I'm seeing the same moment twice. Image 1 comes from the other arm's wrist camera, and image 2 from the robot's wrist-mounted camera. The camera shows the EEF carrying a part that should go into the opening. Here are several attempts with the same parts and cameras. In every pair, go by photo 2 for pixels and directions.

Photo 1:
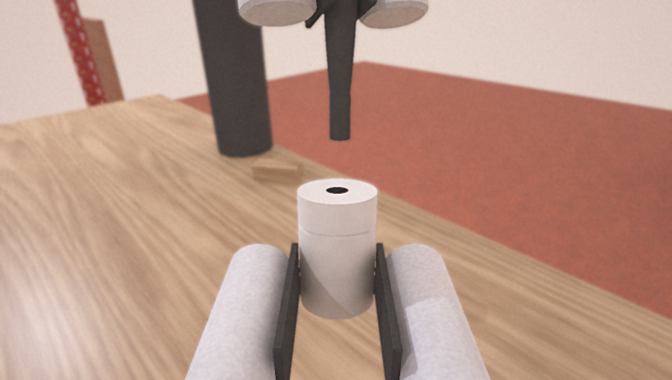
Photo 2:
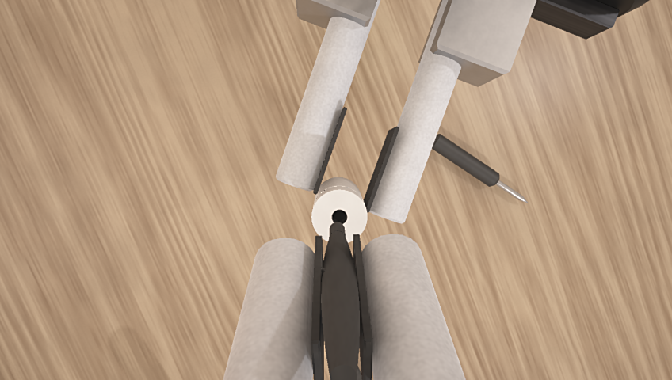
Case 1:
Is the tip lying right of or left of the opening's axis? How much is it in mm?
left, 0.8 mm

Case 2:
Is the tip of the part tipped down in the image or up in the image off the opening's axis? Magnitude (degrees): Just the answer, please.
0°

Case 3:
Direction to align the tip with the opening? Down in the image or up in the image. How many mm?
up, 0.7 mm

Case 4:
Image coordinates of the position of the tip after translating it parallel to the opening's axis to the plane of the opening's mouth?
[336, 219]

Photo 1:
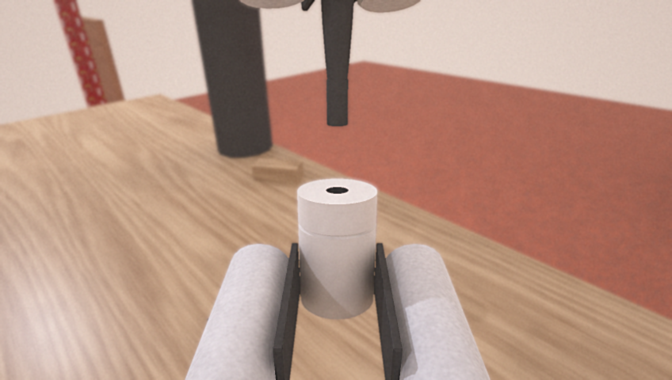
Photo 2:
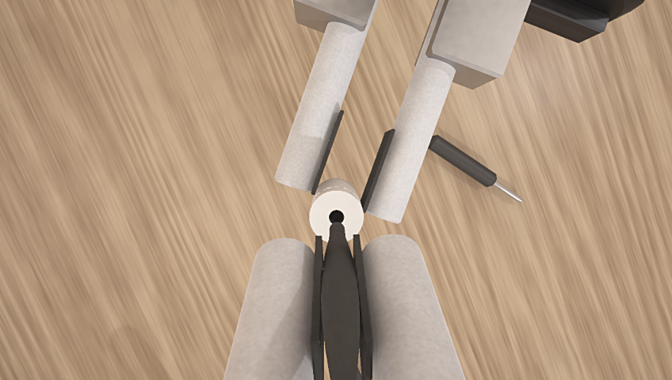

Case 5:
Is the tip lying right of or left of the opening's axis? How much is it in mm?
0.0 mm

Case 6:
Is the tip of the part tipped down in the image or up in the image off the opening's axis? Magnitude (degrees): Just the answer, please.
0°

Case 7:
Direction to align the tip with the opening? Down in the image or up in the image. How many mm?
0.0 mm

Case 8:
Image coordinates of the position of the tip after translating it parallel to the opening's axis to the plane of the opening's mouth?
[336, 217]

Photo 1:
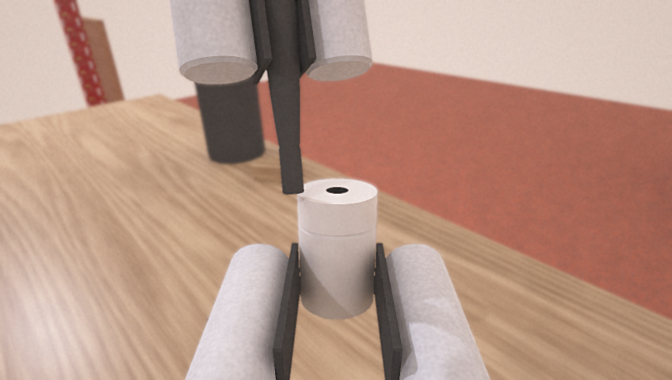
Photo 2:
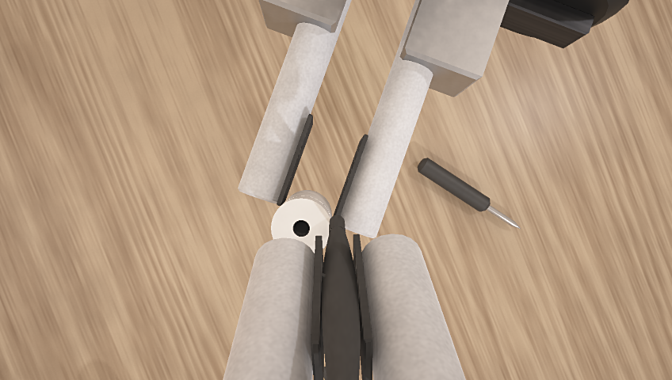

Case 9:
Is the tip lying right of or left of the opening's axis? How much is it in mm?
right, 8.8 mm

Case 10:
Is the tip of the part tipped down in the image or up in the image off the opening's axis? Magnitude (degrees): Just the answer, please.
up, 10°

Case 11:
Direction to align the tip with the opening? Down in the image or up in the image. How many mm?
down, 1.7 mm

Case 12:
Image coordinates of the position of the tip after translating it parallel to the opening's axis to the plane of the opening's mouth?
[336, 221]
